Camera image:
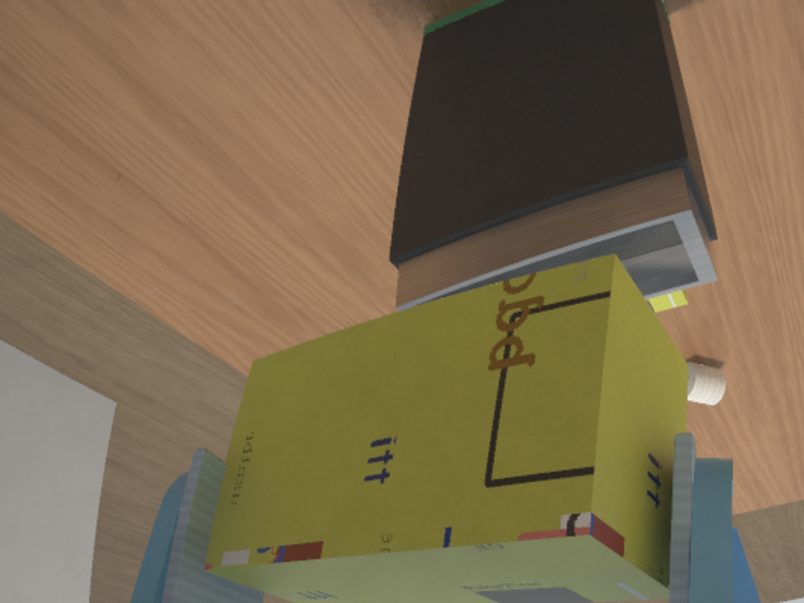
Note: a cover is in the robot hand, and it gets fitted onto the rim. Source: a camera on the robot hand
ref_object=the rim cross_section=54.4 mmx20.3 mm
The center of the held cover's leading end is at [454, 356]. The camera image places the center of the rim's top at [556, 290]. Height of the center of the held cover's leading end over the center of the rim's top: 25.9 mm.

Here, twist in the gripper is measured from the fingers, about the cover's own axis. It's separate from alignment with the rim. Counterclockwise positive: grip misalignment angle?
+16°

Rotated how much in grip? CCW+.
+16°

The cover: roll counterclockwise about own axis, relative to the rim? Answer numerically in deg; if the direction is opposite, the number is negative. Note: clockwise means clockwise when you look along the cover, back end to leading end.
+4

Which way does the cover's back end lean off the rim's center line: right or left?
Left

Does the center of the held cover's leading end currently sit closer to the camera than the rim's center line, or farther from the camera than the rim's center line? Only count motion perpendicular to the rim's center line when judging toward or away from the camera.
Closer

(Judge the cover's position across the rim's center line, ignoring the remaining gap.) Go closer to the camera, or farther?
Farther.
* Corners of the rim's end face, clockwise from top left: [395, 308], [691, 209], [718, 280], [451, 359]
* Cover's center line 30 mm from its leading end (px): [419, 573]
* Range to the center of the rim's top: 13.3 cm
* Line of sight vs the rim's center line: 52°
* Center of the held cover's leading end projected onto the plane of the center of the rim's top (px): [458, 216]
